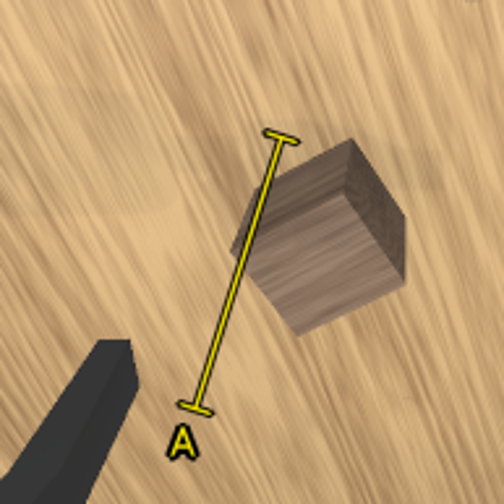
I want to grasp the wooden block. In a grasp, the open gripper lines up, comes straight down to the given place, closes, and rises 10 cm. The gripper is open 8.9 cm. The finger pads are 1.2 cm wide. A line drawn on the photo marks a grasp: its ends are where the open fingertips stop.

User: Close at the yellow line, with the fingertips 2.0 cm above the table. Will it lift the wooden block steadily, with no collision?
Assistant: No
